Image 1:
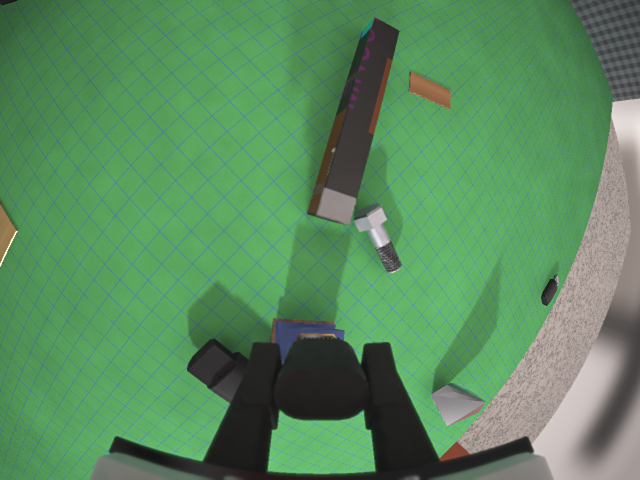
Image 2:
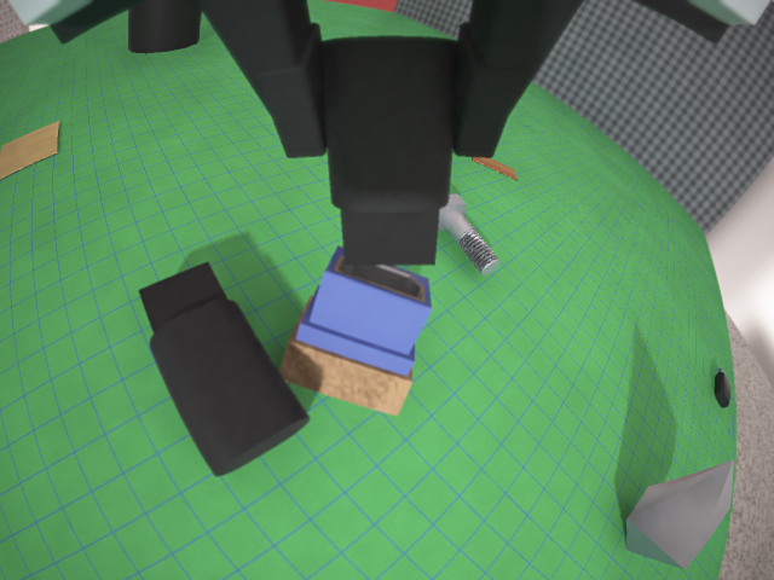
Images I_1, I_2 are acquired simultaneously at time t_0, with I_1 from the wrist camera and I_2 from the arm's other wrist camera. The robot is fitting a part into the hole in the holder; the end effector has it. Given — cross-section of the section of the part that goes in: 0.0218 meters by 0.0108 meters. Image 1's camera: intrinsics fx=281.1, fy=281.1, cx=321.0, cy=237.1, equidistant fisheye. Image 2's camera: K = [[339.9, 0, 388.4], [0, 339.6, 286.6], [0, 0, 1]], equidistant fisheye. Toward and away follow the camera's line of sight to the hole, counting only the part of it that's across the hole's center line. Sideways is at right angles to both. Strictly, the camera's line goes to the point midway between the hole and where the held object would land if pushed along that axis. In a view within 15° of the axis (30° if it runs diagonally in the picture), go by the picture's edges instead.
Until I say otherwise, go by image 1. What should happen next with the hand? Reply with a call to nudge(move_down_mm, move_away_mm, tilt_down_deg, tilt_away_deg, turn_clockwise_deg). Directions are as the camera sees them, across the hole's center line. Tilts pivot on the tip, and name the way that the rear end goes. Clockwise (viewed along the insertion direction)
nudge(0.0, 0.2, -15, 17, 5)
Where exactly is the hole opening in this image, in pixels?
(317, 346)
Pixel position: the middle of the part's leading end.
(321, 348)
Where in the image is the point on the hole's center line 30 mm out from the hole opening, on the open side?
(344, 356)
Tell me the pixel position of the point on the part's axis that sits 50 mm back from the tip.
(321, 394)
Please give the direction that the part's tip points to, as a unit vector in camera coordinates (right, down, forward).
[0.00, 0.12, 0.99]
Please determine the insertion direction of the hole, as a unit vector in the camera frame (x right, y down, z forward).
[-0.35, 0.24, 0.90]
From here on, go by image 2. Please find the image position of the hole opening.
(382, 274)
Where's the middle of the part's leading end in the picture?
(389, 254)
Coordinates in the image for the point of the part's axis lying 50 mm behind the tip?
(389, 44)
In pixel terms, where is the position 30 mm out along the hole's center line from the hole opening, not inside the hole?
(426, 167)
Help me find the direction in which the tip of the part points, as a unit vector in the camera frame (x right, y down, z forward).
[0.00, 0.79, 0.61]
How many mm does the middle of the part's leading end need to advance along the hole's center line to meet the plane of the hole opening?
6.3 mm
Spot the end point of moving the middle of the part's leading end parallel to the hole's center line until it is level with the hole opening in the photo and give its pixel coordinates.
(381, 274)
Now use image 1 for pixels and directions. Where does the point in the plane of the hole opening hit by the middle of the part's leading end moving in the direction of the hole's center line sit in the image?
(316, 346)
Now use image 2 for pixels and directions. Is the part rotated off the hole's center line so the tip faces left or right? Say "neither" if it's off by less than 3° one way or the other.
right
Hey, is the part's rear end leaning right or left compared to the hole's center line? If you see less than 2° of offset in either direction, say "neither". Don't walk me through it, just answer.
left
